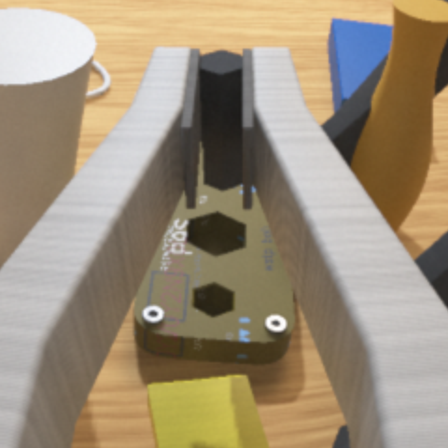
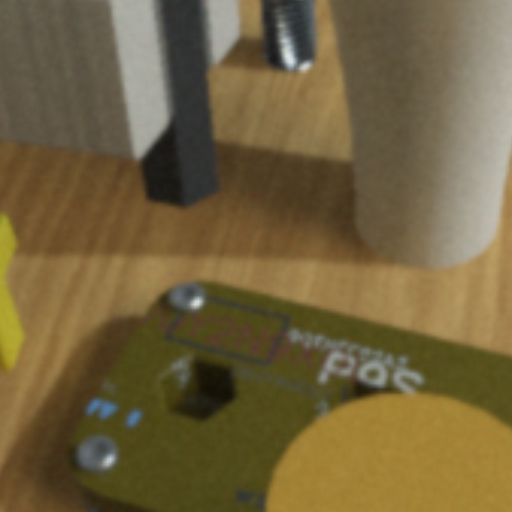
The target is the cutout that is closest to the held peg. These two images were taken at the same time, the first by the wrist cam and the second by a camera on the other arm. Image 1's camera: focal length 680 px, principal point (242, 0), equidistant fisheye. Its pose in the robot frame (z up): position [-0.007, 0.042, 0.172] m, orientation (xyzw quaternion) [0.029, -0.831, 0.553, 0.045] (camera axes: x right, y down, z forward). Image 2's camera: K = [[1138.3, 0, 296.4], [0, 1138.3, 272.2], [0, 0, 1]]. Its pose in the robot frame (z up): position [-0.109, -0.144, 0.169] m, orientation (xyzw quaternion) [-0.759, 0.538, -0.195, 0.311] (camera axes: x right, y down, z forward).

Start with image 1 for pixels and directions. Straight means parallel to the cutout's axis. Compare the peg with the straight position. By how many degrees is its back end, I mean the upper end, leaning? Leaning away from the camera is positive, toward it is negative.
-3°

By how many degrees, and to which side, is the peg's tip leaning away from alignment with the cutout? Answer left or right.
6 degrees, right

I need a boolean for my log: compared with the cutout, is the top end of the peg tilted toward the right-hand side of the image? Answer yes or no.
no

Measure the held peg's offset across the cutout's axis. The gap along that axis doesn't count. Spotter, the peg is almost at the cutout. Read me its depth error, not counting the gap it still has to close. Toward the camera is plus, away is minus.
-1.9 mm
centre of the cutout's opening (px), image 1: (213, 299)
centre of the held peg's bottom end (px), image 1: (223, 177)
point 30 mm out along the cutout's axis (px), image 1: (223, 220)
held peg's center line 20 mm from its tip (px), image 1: (222, 109)
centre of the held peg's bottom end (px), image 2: (181, 183)
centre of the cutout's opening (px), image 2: (197, 387)
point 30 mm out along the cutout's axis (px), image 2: (174, 252)
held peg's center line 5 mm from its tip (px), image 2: (177, 151)
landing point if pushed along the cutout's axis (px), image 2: (212, 384)
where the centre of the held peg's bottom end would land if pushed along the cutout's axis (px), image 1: (209, 294)

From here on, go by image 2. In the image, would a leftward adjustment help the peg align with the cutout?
Yes
